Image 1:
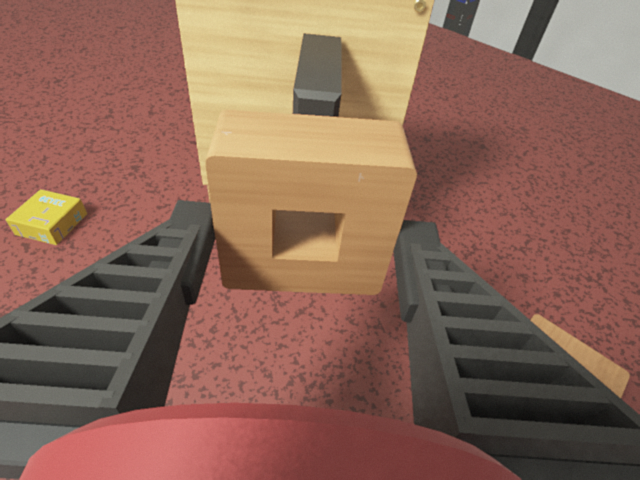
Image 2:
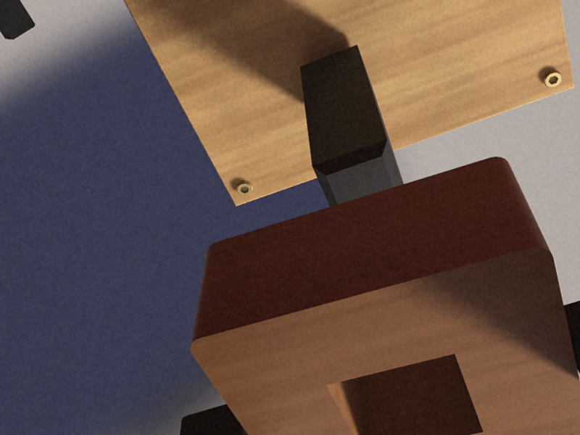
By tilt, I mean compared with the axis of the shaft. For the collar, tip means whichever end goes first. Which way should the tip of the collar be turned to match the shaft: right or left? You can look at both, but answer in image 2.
Left
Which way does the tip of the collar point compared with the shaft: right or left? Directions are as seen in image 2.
Right
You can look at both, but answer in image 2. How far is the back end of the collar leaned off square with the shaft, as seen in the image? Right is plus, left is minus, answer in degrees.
-3°
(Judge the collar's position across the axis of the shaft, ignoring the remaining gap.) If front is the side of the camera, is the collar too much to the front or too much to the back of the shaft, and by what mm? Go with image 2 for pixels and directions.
Too much to the front, 1.7 mm.
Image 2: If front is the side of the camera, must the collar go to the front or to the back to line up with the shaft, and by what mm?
To the back, 1.7 mm.
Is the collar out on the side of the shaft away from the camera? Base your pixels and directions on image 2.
No
